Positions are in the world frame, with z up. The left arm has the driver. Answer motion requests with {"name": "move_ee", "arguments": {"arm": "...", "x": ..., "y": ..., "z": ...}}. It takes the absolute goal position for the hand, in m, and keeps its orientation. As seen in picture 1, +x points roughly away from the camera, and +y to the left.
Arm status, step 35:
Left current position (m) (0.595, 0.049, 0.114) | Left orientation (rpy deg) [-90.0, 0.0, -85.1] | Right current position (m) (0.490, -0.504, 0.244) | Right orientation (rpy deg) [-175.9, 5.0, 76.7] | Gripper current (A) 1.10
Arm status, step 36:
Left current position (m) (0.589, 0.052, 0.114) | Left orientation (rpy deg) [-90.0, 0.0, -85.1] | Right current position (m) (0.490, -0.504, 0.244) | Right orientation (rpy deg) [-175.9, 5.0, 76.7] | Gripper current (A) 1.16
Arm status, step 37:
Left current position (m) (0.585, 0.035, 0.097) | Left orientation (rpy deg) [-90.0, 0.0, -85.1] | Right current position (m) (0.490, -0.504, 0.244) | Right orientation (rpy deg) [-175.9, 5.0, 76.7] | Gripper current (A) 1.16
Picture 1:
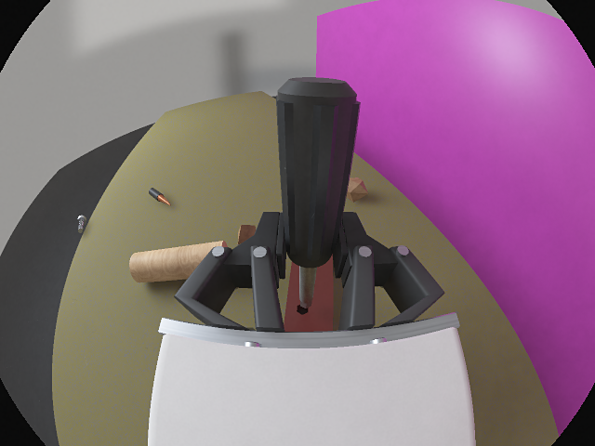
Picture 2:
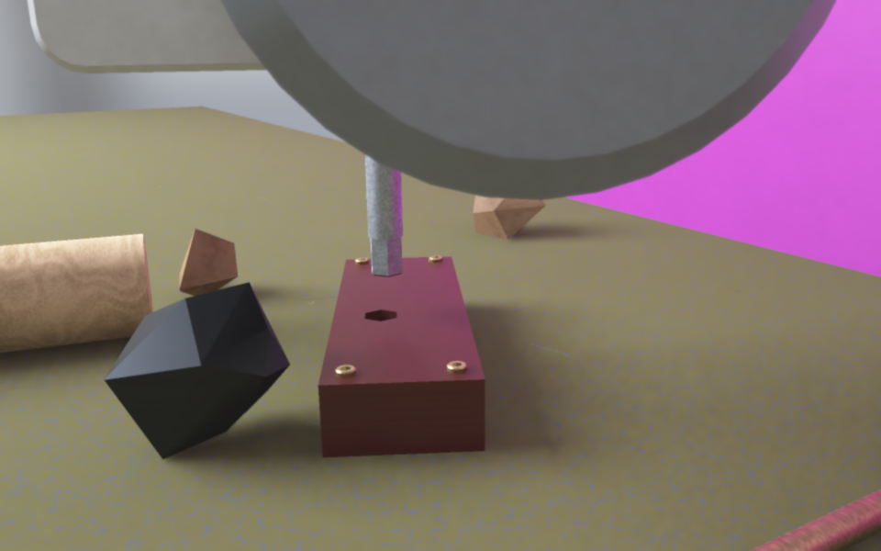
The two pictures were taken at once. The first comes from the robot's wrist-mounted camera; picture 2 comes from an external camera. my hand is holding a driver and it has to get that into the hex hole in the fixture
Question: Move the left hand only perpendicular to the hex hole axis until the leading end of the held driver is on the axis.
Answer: {"name": "move_ee", "arguments": {"arm": "left", "x": 0.585, "y": 0.037, "z": 0.097}}
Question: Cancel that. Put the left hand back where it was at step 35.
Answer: {"name": "move_ee", "arguments": {"arm": "left", "x": 0.595, "y": 0.049, "z": 0.114}}
